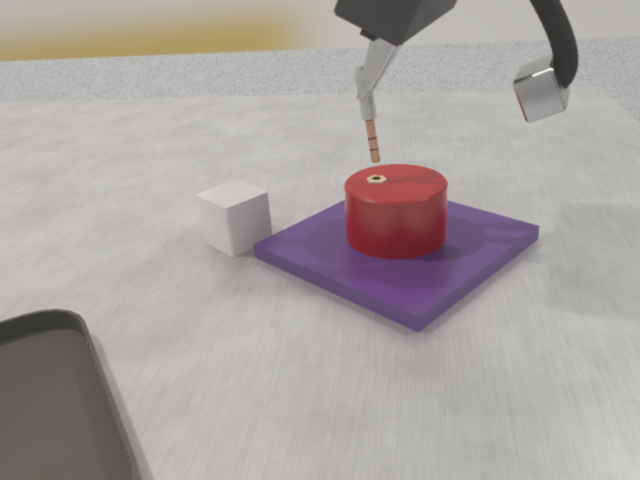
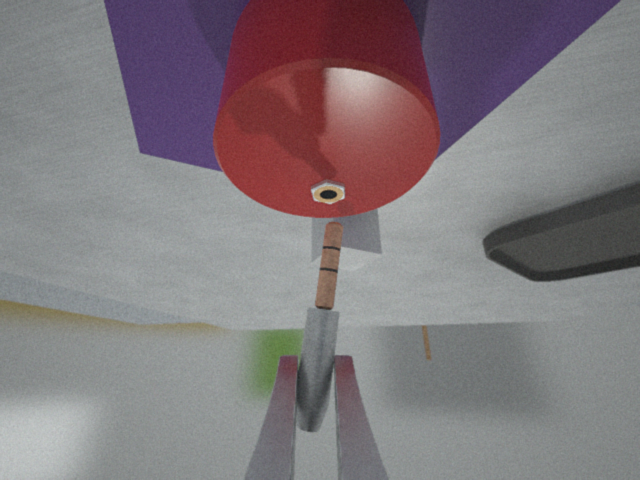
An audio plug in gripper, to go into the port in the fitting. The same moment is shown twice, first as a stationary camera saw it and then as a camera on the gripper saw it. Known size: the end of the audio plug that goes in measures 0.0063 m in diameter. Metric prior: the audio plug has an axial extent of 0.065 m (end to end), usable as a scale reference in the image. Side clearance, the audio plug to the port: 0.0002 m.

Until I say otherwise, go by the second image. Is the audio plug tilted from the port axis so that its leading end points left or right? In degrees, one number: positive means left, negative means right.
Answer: -8
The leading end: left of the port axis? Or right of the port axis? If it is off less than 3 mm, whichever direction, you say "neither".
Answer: neither
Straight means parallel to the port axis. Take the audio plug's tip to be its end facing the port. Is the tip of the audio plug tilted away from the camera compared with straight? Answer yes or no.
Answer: no
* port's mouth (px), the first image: x=376, y=178
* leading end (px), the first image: x=376, y=162
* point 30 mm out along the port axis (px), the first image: x=375, y=137
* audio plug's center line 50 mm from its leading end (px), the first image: x=364, y=89
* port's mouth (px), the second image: x=328, y=194
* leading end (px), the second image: x=334, y=223
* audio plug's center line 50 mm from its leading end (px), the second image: x=315, y=374
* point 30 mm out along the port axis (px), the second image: x=329, y=270
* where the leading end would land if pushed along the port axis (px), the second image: x=334, y=193
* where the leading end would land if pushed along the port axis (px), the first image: x=376, y=179
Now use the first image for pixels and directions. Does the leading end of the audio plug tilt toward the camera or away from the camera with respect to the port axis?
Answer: toward
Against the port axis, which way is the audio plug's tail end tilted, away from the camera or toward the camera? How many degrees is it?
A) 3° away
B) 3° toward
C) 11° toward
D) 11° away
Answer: D
